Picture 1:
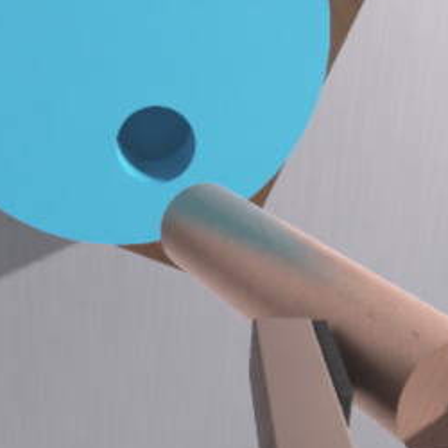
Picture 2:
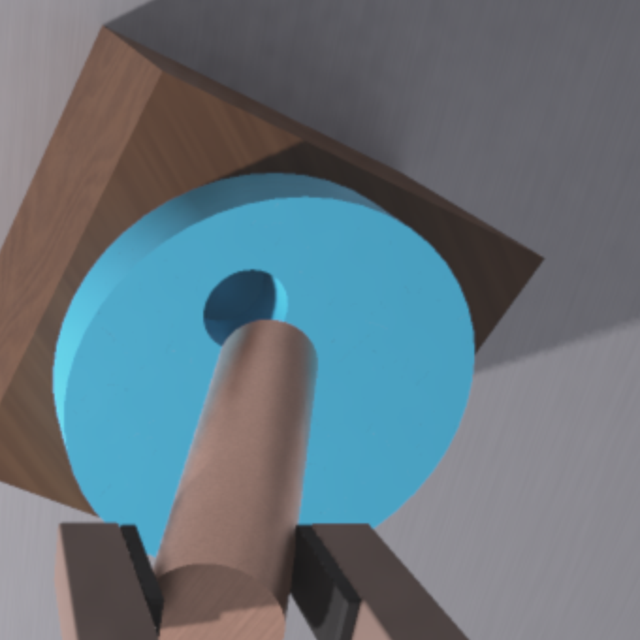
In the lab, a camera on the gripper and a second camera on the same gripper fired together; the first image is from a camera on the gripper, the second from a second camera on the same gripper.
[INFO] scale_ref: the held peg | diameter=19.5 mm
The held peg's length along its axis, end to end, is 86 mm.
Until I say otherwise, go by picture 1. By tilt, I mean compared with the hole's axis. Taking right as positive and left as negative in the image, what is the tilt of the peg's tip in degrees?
-21°

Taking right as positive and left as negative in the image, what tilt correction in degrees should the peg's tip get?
21°

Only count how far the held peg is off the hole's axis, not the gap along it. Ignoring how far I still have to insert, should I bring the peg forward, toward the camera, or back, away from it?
I should bring it forward.

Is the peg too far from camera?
Yes

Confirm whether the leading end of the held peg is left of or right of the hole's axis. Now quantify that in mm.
right, 7.5 mm

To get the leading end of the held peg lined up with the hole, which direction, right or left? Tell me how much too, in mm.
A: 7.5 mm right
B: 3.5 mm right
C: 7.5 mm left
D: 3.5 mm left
C
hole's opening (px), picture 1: (155, 145)
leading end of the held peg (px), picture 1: (201, 226)
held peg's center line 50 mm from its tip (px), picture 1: (323, 309)
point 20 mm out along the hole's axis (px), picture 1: (158, 169)
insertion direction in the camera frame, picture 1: [-0.04, -0.45, 0.89]
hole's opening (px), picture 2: (245, 310)
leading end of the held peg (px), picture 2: (267, 365)
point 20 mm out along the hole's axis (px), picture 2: (269, 341)
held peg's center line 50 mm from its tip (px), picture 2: (240, 490)
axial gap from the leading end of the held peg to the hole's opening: 45.0 mm
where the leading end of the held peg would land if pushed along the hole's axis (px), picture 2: (213, 291)
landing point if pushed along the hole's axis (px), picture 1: (188, 163)

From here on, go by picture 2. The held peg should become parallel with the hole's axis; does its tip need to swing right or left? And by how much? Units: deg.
left, 21 degrees

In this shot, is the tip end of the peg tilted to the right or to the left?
It's tilted to the right.
